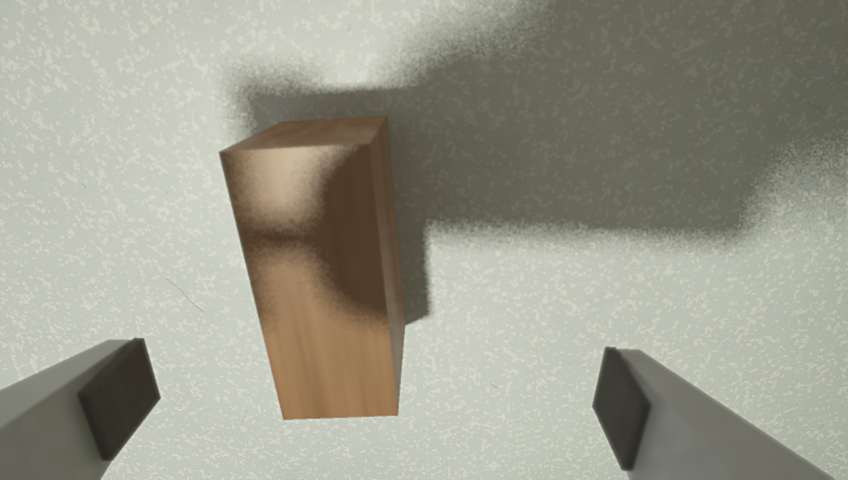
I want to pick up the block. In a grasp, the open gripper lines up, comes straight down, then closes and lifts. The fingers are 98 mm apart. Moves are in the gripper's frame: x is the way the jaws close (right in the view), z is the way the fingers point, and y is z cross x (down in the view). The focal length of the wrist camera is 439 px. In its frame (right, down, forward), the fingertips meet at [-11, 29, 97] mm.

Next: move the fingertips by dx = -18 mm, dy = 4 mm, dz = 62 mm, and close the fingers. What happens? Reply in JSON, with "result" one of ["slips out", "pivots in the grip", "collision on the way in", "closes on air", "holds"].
{"result": "holds"}

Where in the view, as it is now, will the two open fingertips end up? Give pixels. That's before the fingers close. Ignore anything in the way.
[205, 259] and [481, 264]

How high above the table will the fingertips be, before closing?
13 mm

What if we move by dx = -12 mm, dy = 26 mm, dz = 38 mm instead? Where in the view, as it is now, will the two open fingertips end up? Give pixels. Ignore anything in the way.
[201, 353] and [503, 359]

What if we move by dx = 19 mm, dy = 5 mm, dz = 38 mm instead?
[291, 299] and [612, 305]

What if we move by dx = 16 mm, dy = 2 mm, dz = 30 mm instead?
[272, 303] and [616, 310]

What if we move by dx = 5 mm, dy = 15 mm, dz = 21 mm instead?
[229, 362] and [580, 368]
